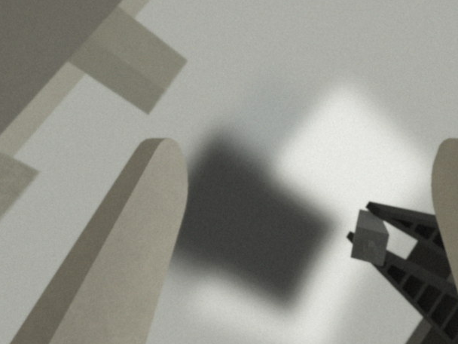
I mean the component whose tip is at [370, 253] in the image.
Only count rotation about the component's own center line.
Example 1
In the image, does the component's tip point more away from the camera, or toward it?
Toward

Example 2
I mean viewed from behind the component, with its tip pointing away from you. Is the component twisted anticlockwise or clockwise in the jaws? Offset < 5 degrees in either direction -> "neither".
Clockwise

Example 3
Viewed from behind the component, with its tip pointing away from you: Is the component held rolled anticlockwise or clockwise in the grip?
Clockwise

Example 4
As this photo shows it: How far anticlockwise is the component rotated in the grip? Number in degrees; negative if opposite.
20
